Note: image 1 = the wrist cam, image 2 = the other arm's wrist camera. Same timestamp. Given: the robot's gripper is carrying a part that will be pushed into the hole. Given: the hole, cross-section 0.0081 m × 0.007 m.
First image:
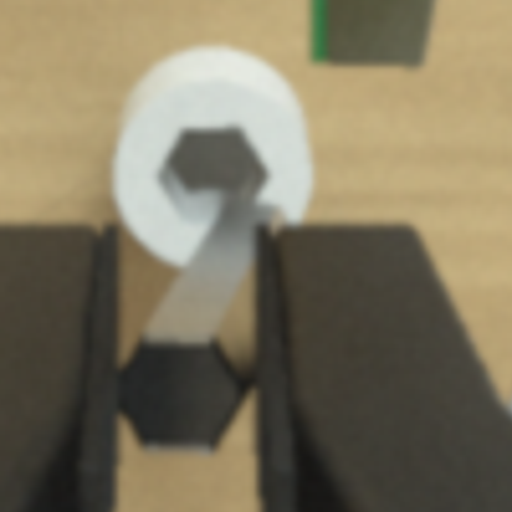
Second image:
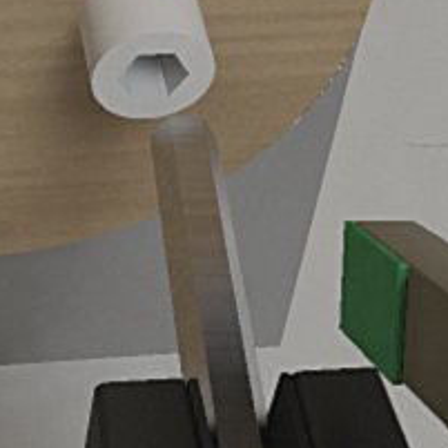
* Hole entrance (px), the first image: [212, 175]
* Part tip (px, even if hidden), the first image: [252, 248]
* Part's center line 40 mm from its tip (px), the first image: [193, 364]
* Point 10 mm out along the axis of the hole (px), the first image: [214, 216]
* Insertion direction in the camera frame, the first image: [0.00, -0.20, 0.98]
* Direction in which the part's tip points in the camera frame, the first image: [0.10, -0.07, 0.99]
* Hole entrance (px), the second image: [153, 76]
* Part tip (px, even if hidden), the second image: [182, 135]
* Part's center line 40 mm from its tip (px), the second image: [227, 419]
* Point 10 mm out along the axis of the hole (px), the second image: [169, 143]
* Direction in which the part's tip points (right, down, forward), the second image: [0.04, -0.63, 0.78]
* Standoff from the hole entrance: 5.9 mm
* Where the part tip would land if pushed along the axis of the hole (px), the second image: [172, 96]
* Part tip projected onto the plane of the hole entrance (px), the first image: [250, 223]
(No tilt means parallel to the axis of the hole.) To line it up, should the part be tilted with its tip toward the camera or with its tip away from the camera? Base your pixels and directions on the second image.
Tilt it 9° with its tip toward the camera.
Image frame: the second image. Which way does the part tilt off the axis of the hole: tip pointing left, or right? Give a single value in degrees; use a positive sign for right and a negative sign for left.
+3
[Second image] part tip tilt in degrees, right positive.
3
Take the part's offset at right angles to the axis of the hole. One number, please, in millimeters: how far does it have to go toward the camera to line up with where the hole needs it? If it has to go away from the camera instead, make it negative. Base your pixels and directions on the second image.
+4.0 mm
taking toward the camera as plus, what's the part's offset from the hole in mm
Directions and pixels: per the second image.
-4.0 mm
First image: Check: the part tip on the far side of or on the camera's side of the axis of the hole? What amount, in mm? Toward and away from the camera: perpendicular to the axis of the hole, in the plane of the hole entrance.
Far side, 3.6 mm
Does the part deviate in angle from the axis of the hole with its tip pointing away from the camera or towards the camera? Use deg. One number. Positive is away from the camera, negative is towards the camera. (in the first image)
+8
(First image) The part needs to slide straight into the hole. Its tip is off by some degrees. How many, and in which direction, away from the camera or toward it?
8 degrees, away from the camera.
